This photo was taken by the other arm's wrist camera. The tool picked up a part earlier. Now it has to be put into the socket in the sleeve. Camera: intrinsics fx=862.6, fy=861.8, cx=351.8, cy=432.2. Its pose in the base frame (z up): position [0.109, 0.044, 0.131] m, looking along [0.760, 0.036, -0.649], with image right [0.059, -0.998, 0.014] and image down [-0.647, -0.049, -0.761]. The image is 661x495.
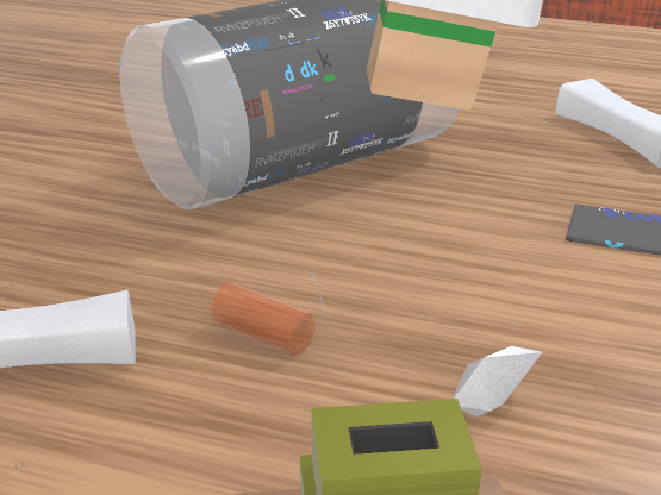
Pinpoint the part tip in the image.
(418, 93)
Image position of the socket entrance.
(393, 437)
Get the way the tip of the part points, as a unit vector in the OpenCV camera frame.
[-0.20, 0.71, 0.67]
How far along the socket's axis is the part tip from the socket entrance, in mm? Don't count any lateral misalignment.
53.7 mm
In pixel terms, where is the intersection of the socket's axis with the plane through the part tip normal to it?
(414, 84)
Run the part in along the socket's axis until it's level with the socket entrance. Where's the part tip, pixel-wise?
(395, 449)
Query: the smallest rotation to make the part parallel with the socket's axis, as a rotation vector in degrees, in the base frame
[-11, 2, 0]
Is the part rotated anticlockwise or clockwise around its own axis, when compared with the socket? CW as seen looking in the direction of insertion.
clockwise
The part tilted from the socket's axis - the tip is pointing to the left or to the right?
left
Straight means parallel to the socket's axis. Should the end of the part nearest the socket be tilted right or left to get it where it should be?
right
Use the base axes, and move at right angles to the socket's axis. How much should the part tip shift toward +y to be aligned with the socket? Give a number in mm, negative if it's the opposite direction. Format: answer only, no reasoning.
0.4
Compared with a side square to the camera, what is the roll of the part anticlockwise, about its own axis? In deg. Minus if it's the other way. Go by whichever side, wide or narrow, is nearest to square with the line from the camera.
14
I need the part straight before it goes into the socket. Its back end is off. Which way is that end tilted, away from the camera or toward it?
Toward the camera.
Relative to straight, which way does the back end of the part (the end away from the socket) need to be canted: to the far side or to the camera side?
Far side
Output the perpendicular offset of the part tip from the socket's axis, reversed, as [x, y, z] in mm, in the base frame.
[2.8, 0.4, 0.0]
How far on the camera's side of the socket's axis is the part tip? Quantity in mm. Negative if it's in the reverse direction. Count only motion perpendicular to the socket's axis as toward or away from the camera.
2.8
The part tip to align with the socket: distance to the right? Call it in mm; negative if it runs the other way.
-0.4
